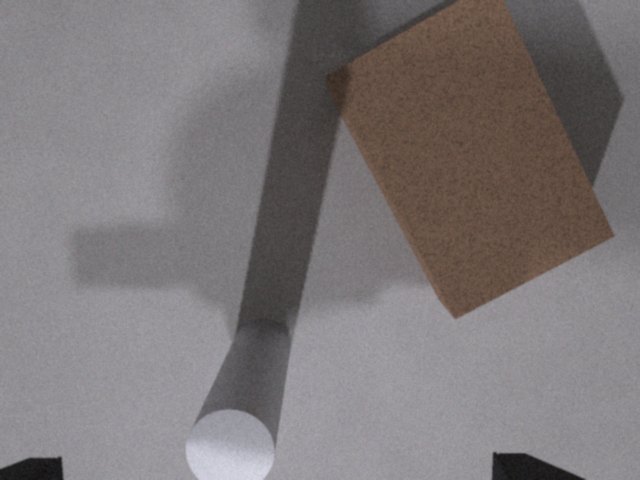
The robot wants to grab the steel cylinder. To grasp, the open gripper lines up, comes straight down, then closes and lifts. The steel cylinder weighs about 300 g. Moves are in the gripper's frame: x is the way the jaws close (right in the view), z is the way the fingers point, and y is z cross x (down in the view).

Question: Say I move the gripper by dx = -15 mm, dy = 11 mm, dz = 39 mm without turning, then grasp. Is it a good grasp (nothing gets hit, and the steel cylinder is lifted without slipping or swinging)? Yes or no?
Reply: Yes

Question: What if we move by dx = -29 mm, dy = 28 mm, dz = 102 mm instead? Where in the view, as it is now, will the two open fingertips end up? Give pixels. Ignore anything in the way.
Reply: [113, 396] and [342, 394]

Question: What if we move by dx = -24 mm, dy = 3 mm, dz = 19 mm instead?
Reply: [5, 442] and [374, 438]

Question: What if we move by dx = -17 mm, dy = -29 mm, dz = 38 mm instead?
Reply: [57, 304] and [393, 300]
